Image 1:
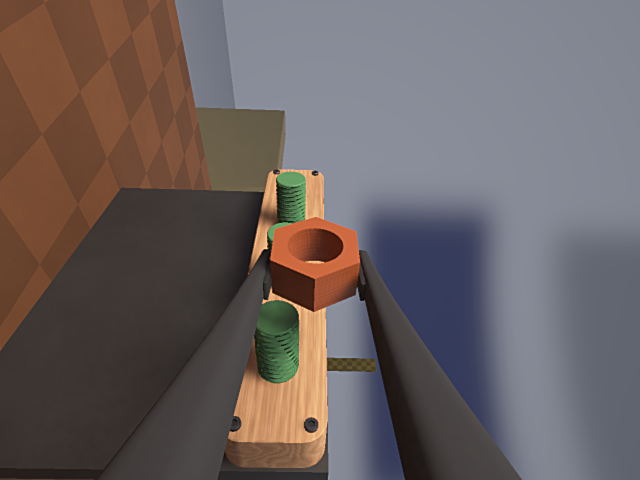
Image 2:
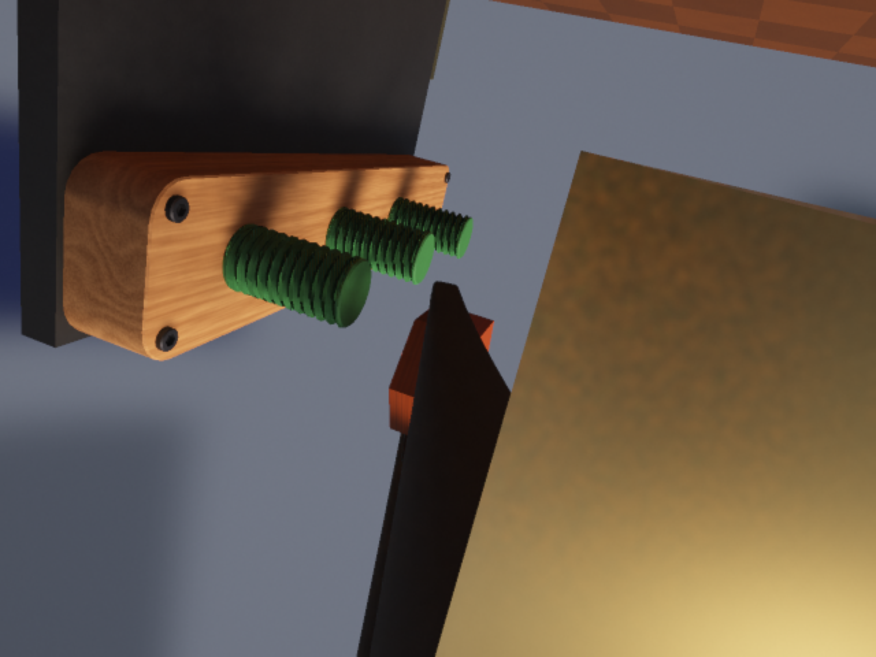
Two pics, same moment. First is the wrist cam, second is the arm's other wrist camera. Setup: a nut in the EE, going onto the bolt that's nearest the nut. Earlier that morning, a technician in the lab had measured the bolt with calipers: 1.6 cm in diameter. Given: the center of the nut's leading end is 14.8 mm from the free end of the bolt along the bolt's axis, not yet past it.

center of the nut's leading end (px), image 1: (314, 278)
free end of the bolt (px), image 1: (276, 315)
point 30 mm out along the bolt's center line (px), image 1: (272, 246)
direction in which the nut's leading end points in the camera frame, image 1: [-0.04, 0.79, 0.61]
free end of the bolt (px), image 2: (356, 294)
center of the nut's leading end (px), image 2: (413, 363)
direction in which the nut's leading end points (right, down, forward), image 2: [-0.93, -0.31, 0.21]
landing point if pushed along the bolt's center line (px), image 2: (352, 342)
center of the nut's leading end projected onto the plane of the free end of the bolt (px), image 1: (313, 309)

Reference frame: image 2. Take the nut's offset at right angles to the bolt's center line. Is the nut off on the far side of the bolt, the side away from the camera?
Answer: Yes

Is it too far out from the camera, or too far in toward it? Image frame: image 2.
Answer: Too far out from the camera, 7.5 mm.
